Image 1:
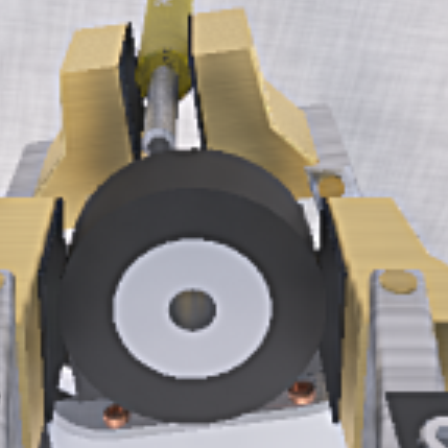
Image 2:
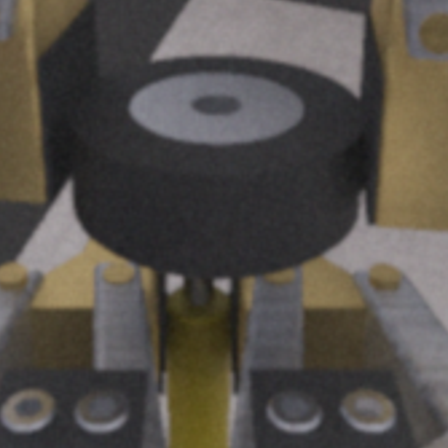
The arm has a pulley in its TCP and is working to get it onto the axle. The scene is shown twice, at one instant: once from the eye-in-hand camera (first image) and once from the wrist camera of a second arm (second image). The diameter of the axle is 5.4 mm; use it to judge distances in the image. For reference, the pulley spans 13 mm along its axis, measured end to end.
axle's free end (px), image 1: (159, 146)
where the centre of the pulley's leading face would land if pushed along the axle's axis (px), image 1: (191, 257)
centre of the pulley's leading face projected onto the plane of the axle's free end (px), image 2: (215, 199)
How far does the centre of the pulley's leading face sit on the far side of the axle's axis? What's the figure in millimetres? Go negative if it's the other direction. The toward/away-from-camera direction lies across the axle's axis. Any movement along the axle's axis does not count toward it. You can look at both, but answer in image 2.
-19
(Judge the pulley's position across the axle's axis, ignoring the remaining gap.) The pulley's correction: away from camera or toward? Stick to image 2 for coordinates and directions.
Away from the camera.
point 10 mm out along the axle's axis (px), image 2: (198, 78)
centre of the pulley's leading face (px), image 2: (215, 196)
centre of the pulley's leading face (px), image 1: (191, 258)
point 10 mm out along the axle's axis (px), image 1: (156, 176)
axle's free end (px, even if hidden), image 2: (198, 138)
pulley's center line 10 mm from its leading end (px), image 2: (216, 128)
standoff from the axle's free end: 0 mm
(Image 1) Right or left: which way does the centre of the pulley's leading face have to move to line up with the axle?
left
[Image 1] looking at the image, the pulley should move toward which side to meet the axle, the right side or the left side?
the left side
